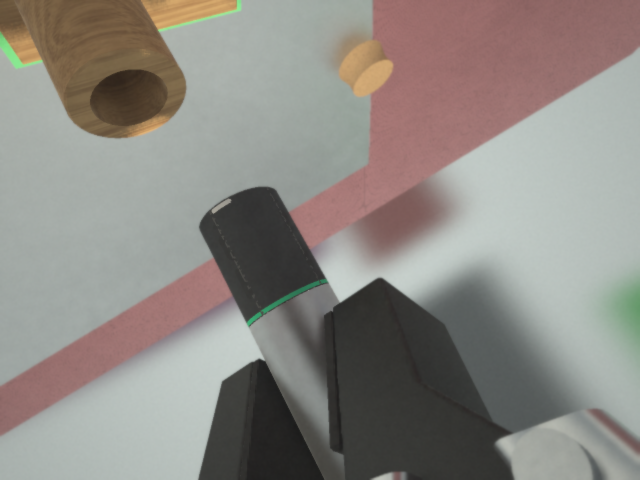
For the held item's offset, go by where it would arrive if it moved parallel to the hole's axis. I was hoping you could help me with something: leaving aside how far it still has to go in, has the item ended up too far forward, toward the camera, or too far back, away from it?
forward
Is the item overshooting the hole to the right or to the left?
right
